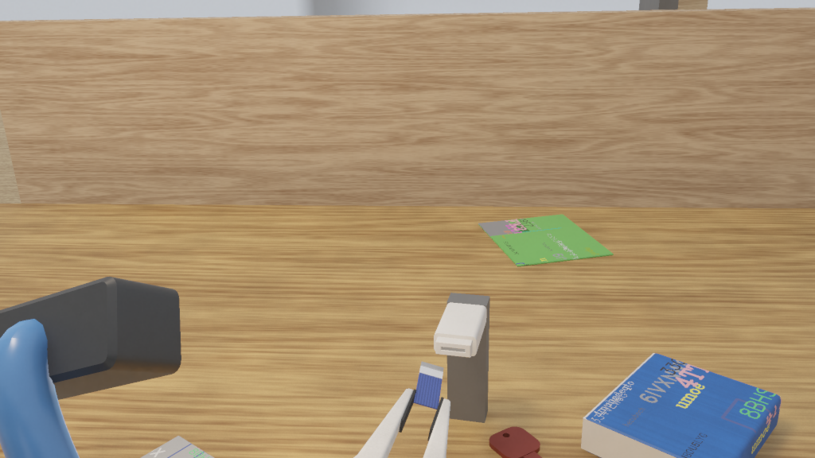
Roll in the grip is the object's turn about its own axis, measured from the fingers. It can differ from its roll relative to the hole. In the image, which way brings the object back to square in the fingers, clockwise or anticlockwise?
anticlockwise
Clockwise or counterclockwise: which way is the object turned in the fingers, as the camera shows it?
clockwise
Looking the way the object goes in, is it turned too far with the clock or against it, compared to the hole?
With it
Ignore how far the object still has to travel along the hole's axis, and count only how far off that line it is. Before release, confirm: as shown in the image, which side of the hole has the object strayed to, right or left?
Left
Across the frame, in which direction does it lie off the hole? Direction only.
left
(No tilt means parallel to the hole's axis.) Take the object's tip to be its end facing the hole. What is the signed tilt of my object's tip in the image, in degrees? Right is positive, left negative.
-7°
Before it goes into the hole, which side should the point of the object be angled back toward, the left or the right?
It should be angled back toward the right.
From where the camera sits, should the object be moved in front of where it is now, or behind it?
in front
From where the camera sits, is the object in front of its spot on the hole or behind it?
behind
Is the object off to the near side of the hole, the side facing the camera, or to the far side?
far
